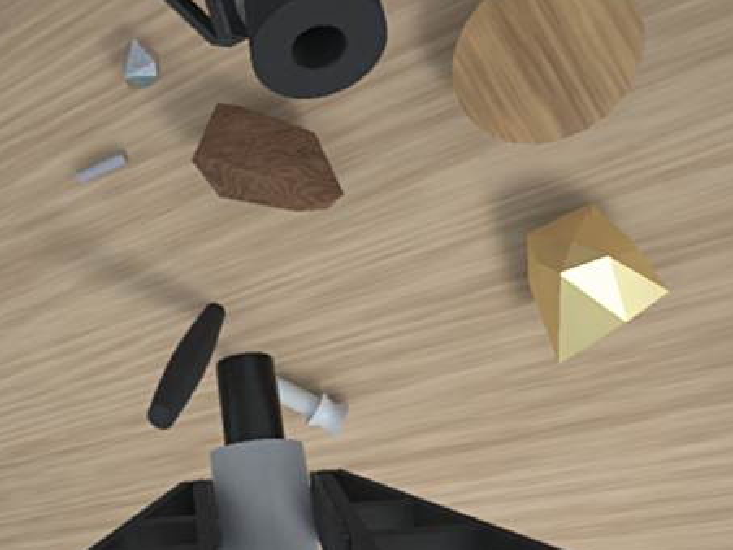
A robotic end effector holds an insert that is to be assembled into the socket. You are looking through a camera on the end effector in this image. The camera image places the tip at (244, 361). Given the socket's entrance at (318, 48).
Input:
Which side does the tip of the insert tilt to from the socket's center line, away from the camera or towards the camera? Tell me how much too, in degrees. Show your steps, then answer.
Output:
Tip at (244, 361)
20 mm back along its center line: (261, 491)
If it were straight, that would be at (256, 487)
The difference has a component of 6.9 px away from the camera
At about 2.15 px/mm, that's 6.9 / 2.15 = 3.2 mm
Its rear end leans asin(3.2 / 20) = 9° that way, so its tip points towards the camera
Final answer: Towards, 9°

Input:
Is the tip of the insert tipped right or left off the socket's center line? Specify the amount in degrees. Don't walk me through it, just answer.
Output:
Left, 1°

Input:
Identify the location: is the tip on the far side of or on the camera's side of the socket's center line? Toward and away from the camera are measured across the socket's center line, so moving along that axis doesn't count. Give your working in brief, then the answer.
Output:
Tip at (244, 361), socket at (318, 48)
Gap along the axis ≈ 54.5 mm
Pushed straight in, it lands at (218, 101)
Its miss has a component of 31.5 px away from the camera
Scale that way ≈ 4.17 px/mm
Offset = 31.5 / 4.17 = 7.6 mm
Final answer: Far side

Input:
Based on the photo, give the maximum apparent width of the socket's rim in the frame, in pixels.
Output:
56 px

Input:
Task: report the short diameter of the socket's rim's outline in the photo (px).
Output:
41 px

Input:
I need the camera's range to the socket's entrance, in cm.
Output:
14.7 cm
